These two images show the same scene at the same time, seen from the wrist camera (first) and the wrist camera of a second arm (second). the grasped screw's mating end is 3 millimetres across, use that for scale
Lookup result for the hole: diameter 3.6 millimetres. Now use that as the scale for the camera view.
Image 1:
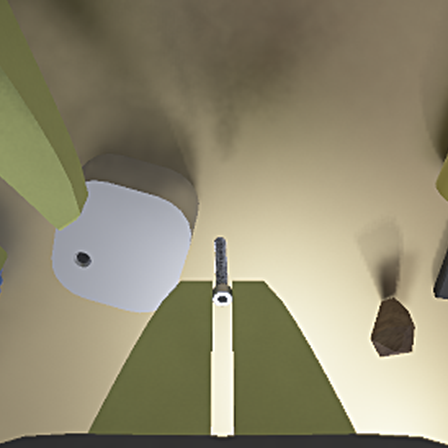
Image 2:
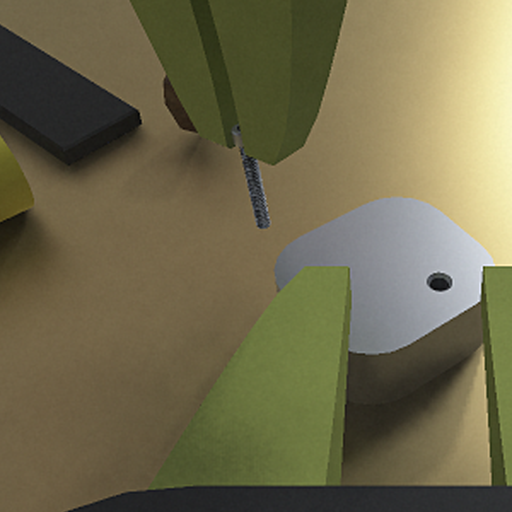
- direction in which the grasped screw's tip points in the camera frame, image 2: [0.05, 0.73, 0.69]
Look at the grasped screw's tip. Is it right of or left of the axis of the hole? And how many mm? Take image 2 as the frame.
34.3 mm left
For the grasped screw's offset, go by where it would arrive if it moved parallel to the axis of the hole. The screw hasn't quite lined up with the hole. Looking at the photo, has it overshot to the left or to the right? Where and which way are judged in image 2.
It has overshot to the left.
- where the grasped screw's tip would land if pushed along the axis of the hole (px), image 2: [263, 226]
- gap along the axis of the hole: 0.3 mm
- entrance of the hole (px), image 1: [82, 259]
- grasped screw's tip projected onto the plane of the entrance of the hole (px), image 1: [220, 240]
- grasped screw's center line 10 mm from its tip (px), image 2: [254, 183]
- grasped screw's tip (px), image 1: [220, 241]
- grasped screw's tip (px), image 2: [263, 225]
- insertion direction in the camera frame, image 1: [0.10, -0.65, 0.75]
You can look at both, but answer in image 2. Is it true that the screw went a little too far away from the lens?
Yes
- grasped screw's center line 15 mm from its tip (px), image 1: [221, 278]
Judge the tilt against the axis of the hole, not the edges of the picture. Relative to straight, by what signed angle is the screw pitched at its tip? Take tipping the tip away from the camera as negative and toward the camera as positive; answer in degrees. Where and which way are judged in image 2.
+6°
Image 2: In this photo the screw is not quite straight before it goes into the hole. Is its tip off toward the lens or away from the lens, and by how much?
Toward the lens, 6°
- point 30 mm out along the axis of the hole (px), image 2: [448, 157]
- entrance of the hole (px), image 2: [439, 281]
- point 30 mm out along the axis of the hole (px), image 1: [48, 333]
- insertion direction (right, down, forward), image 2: [-0.03, 0.65, 0.76]
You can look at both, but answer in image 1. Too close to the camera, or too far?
Too close.
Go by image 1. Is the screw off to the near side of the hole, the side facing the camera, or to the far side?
near
